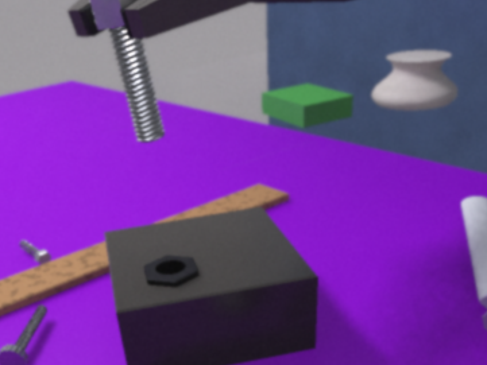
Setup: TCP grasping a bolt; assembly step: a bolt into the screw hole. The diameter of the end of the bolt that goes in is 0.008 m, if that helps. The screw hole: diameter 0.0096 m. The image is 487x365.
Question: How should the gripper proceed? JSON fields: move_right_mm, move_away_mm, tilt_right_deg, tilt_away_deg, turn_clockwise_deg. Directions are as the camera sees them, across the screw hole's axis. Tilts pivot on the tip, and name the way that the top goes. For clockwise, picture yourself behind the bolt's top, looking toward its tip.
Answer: {"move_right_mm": 0.6, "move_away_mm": -0.8, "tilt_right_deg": 6, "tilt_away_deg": 2, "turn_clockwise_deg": 0}
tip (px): (151, 137)
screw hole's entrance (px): (170, 267)
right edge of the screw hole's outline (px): (185, 265)
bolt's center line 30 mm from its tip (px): (120, 14)
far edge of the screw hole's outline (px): (169, 260)
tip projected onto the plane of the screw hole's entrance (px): (168, 266)
